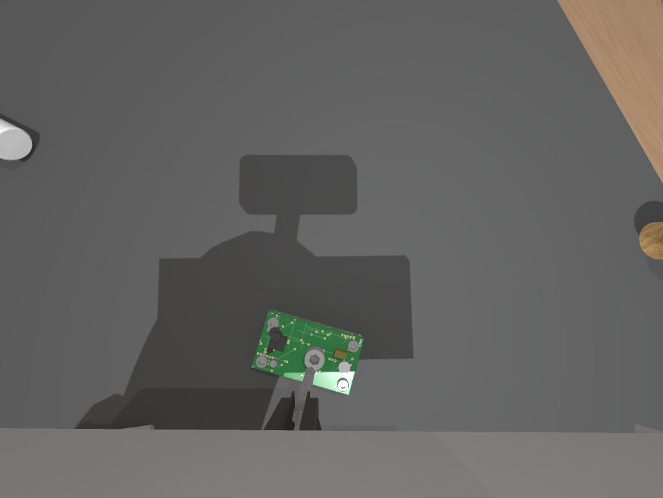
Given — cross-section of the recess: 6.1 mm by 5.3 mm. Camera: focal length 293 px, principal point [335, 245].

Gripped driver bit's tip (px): [310, 371]
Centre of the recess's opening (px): [314, 360]
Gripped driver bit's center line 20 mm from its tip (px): [306, 387]
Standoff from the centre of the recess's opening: 18.5 mm
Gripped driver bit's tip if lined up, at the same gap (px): [312, 370]
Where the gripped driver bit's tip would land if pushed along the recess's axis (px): [312, 361]
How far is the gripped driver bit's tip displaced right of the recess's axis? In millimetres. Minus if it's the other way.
-0.9
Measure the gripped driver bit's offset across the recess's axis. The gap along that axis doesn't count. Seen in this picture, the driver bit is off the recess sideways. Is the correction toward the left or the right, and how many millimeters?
Toward the right, 0.9 mm
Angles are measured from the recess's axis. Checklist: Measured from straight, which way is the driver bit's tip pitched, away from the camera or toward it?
The tip is pitched 2° toward the camera.
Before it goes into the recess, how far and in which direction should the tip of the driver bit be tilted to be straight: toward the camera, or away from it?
2° away from the camera
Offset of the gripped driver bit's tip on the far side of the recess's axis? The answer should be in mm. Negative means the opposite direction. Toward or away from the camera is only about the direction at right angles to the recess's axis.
+0.8
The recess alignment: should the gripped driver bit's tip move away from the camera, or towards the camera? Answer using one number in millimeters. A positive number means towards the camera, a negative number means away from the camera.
+0.8
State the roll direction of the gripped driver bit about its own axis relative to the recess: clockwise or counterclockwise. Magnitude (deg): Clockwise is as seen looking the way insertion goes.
4 degrees counterclockwise
